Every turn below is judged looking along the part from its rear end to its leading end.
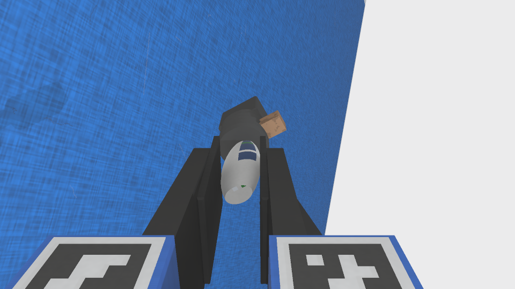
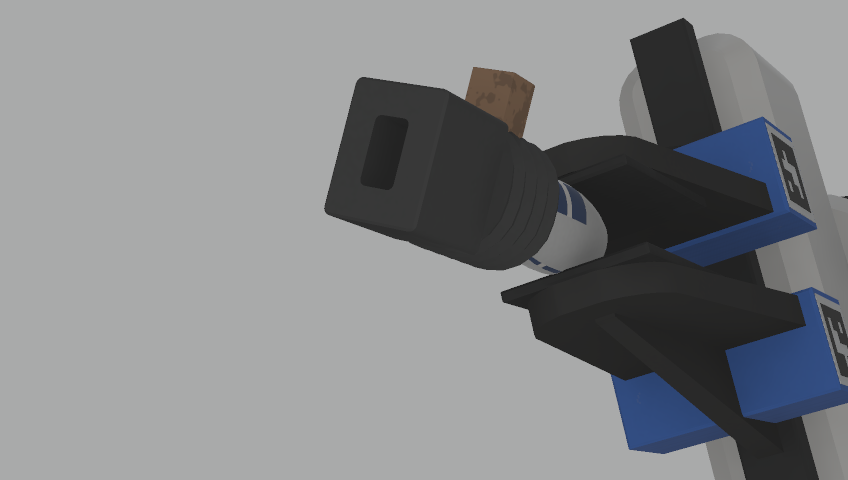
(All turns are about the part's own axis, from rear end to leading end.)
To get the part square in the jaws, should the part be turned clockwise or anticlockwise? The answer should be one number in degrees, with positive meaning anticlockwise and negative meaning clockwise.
-29
